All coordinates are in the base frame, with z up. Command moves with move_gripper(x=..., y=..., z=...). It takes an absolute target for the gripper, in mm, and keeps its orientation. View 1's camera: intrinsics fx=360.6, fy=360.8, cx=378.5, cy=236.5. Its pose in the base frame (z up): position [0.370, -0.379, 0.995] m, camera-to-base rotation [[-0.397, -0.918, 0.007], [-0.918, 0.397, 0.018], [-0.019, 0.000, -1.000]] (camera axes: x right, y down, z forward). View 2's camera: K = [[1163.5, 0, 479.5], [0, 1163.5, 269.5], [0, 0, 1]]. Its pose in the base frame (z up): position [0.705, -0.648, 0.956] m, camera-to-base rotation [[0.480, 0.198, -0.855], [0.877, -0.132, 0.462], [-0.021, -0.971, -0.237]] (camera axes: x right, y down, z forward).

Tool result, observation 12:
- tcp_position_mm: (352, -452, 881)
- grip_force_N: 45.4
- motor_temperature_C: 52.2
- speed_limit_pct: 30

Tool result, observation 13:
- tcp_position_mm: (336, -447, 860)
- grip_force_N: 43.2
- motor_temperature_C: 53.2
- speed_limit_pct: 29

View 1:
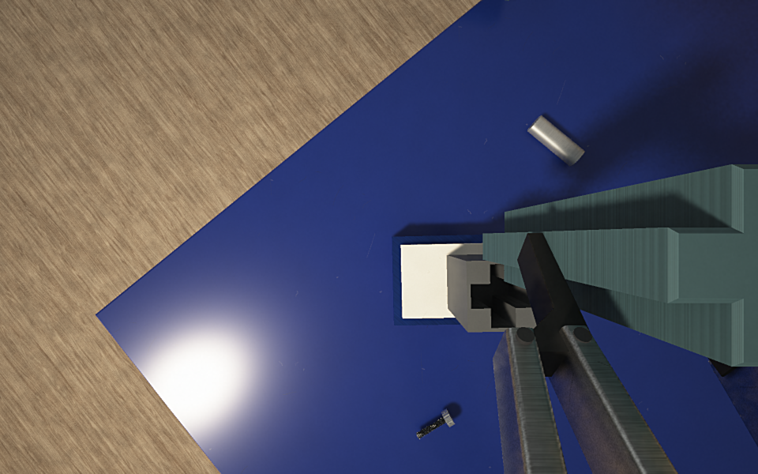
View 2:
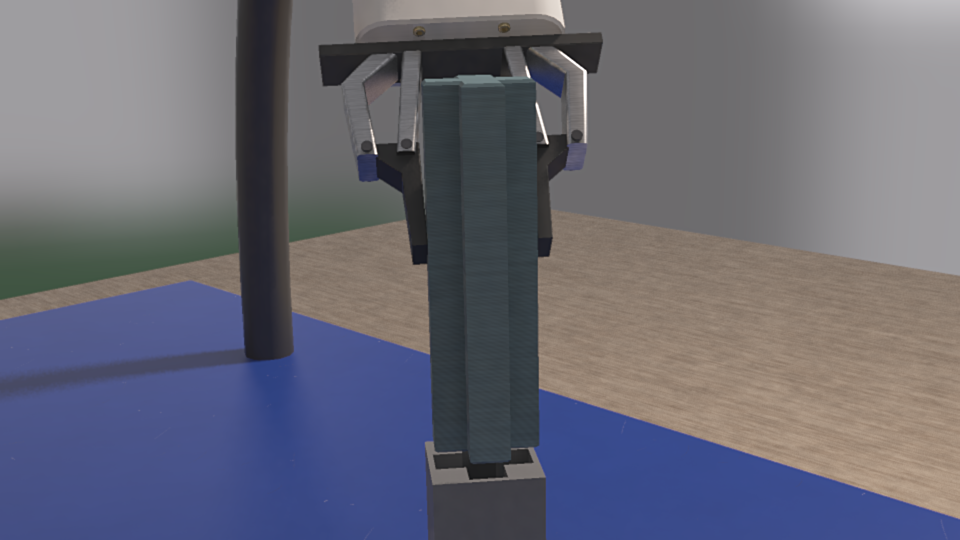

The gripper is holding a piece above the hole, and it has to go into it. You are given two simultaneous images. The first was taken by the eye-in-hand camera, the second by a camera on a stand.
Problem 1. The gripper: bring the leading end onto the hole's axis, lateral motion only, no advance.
move_gripper(x=307, y=-433, z=860)
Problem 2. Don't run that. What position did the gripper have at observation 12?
(352, -452, 881)
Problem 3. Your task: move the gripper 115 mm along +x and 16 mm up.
move_gripper(x=451, y=-447, z=876)
